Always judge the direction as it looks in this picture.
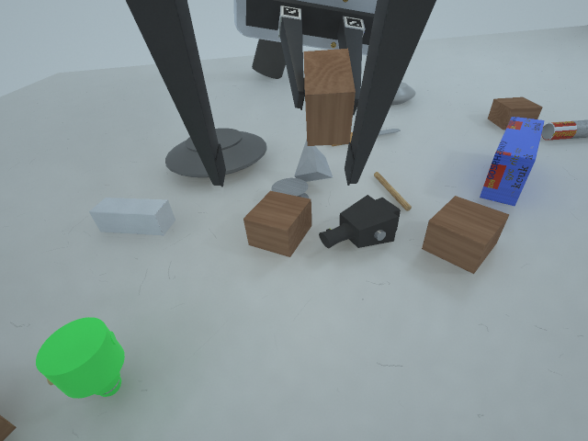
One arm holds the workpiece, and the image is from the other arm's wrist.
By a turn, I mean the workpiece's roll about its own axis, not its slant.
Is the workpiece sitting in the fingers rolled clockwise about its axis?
No
